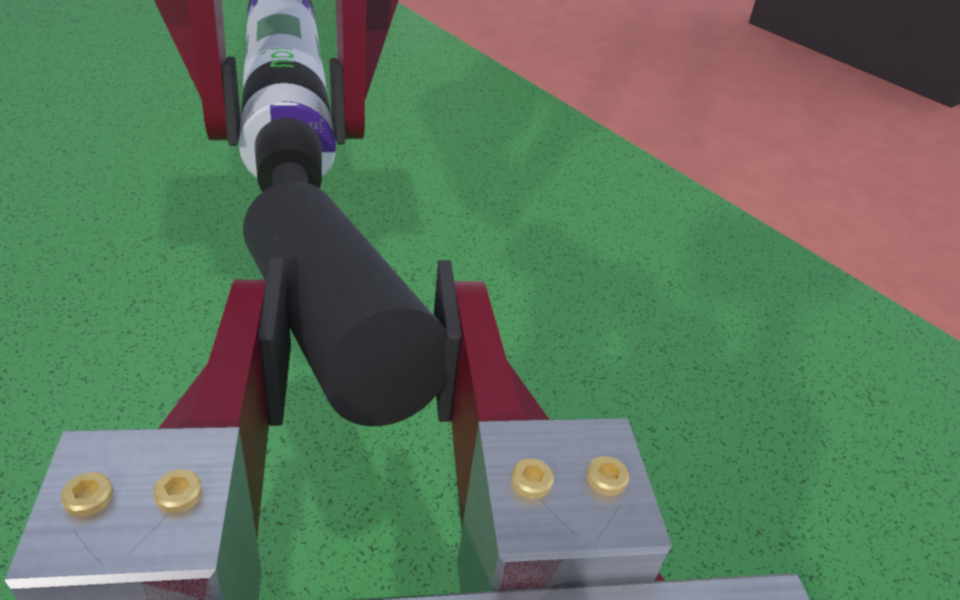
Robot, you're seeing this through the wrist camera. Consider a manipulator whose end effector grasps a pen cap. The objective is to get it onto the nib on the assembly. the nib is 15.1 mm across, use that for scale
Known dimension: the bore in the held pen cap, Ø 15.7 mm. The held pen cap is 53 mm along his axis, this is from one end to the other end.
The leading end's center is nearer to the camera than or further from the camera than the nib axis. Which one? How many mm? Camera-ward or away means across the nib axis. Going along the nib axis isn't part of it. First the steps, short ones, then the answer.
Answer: Leading end at [292, 226], nib at [291, 200]
Gap along the axis ≈ 13.5 mm
Pushed straight on, it lands at [290, 192]
Its miss has a component of 7.7 px nearer to the camera
Scale that way ≈ 4.35 px/mm
Offset = 7.7 / 4.35 = 1.8 mm
Final answer: Nearer, 1.8 mm
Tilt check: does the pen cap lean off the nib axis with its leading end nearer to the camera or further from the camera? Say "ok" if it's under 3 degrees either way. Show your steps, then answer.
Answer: Leading end at [292, 226]
50 mm back along its center line: [382, 357]
If it were straight, that would be at [301, 414]
The difference has a component of 41.9 px nearer to the camera
At about 5.4 px/mm, that's 41.9 / 5.4 = 7.8 mm
Its tail end leans asin(7.8 / 50) = 9° that way, so its leading end points further from the camera
Final answer: Further
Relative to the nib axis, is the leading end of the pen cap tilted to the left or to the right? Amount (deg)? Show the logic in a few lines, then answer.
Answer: Leading end at [292, 226]
50 mm back along its center line: [382, 357]
If it were straight, that would be at [301, 414]
The difference has a component of 82.5 px to the right
At about 7.45 px/mm, that's 82.5 / 7.45 = 11.1 mm
Its tail end leans asin(11.1 / 50) = 13° that way, so its leading end points to the left
Final answer: Left, 13 degrees
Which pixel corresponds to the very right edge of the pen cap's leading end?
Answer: [338, 221]
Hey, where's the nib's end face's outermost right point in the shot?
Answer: [302, 200]
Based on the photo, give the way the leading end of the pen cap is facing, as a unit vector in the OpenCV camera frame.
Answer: [-0.44, -0.43, 0.78]
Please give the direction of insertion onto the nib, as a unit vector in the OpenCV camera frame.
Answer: [-0.22, -0.59, 0.78]
